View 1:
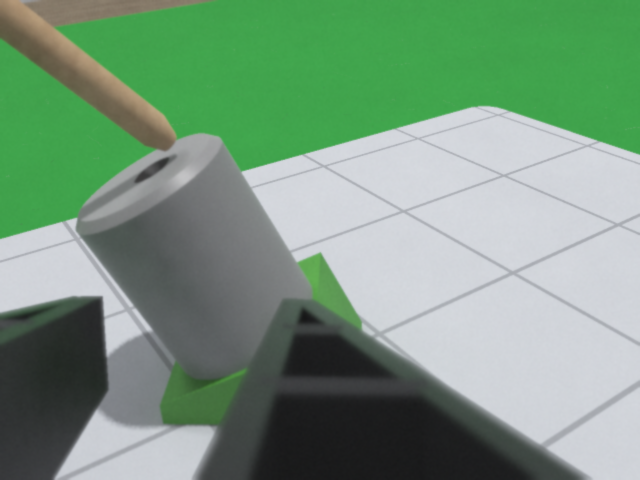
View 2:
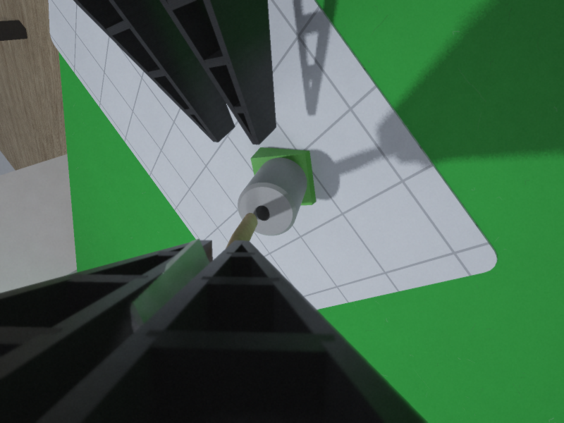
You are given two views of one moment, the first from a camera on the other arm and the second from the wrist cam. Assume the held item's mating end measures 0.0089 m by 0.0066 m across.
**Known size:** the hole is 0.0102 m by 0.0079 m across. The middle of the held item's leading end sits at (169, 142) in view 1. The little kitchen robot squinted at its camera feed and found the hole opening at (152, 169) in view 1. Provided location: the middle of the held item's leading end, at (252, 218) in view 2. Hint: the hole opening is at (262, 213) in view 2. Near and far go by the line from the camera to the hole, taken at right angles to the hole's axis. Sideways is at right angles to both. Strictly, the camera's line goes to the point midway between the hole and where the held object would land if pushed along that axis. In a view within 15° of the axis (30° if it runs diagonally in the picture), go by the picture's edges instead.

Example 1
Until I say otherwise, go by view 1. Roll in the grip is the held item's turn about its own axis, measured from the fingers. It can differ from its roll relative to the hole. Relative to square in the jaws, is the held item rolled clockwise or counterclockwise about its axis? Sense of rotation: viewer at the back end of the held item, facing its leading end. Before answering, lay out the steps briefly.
Across its leading end, its midline runs from (163, 148) to (176, 135)
Square in the fingers, that would run from (163, 146) to (176, 137)
So it's rolled about 20° counterclockwise
Answer: counterclockwise
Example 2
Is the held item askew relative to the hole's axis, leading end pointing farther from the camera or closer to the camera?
farther
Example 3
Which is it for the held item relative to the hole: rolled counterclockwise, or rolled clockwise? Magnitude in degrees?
counterclockwise, 13°
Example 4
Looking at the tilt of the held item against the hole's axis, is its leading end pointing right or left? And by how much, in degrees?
right, 19°
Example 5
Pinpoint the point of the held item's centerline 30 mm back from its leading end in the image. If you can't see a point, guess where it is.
(42, 44)
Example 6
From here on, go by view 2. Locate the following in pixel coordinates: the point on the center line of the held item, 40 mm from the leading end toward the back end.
(240, 238)
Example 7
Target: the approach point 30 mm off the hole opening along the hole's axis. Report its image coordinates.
(246, 242)
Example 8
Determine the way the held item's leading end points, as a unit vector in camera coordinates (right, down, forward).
[0.03, -0.20, 0.98]
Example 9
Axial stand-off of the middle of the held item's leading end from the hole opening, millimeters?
3.2 mm
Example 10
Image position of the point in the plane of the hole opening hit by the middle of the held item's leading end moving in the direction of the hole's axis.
(253, 216)
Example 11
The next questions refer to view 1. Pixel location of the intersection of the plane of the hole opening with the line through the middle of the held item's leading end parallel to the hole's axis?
(177, 154)
